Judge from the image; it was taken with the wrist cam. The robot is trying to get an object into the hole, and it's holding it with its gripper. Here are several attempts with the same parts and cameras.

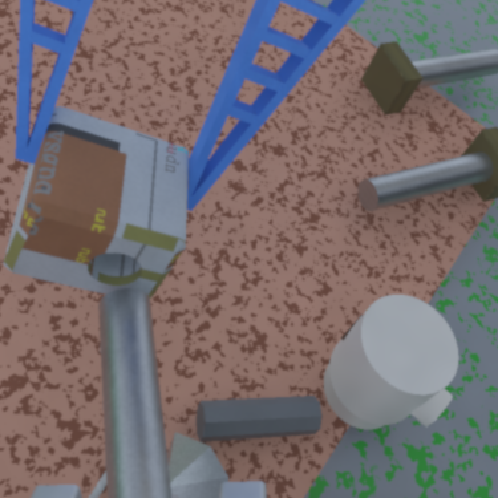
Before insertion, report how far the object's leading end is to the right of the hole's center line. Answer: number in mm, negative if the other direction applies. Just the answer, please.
3
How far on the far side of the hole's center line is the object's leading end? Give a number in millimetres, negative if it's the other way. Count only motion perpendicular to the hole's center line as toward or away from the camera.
9
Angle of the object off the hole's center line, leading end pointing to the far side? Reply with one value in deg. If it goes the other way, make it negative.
3
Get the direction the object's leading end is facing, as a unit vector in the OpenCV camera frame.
[-0.24, -0.69, 0.68]

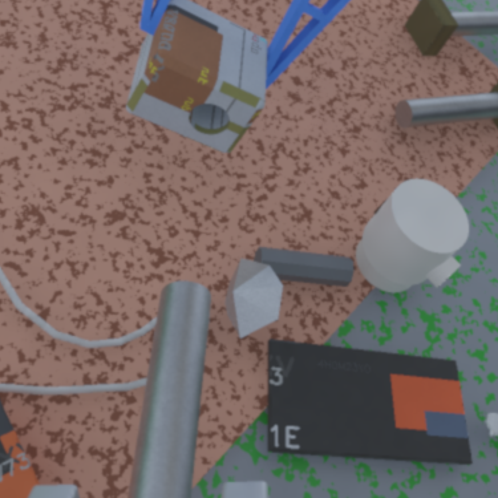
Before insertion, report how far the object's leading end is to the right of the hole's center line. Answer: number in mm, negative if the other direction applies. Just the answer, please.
0
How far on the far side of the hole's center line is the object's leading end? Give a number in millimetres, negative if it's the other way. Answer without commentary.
0
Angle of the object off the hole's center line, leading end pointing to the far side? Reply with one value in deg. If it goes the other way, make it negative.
0
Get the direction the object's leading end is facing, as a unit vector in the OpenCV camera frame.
[-0.01, -0.73, 0.68]

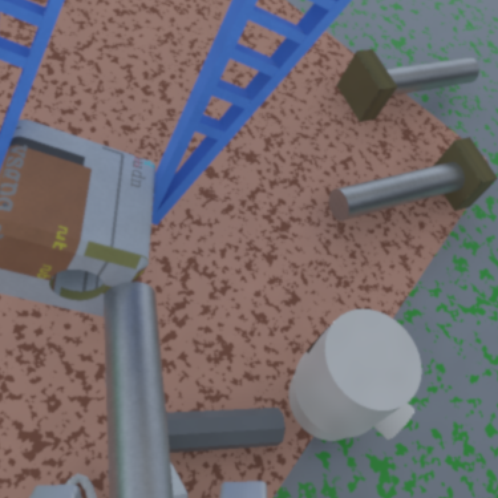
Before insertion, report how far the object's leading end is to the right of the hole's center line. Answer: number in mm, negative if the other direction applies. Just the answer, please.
12
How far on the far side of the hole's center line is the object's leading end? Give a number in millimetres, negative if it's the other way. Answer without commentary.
2
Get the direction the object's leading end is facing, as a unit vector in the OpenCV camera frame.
[-0.22, -0.73, 0.65]

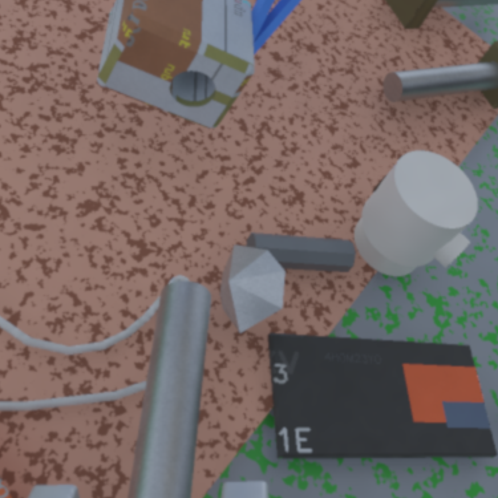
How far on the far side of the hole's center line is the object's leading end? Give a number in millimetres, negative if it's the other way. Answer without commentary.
22
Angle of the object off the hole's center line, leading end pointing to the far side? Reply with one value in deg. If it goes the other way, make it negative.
-1
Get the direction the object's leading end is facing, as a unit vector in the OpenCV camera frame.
[-0.01, -0.73, 0.68]

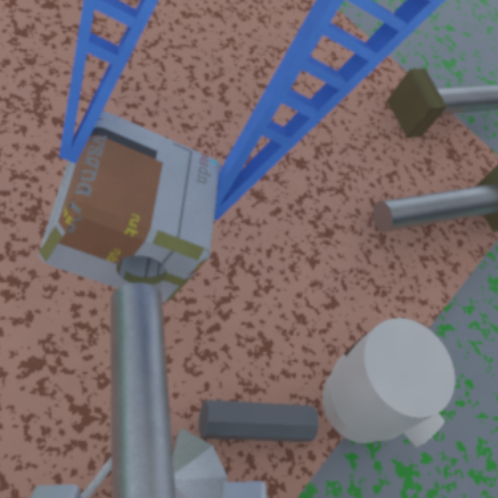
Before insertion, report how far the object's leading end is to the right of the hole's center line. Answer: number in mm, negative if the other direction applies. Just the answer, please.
0
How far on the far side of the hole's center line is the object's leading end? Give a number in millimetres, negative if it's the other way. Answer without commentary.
0
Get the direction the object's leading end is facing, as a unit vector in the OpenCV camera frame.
[-0.20, -0.72, 0.66]

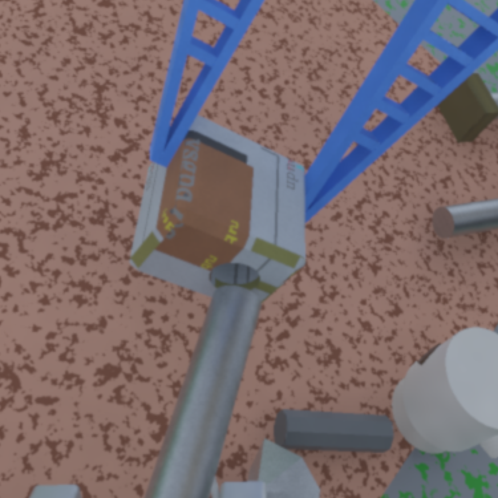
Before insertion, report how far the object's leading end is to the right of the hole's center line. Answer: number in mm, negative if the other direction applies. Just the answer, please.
1
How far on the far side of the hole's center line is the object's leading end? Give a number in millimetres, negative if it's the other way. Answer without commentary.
4
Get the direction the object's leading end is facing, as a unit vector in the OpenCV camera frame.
[0.17, -0.70, 0.69]

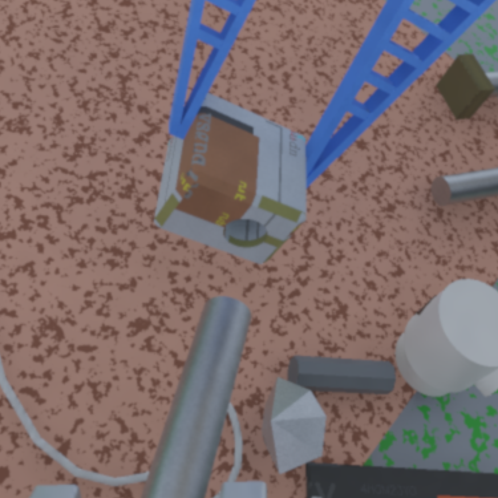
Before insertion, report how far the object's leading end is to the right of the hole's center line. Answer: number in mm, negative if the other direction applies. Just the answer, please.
-3
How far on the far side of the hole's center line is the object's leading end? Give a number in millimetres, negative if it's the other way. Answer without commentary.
-2
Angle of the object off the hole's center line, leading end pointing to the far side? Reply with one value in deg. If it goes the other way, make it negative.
6
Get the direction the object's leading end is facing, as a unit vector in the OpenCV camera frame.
[0.13, -0.64, 0.76]
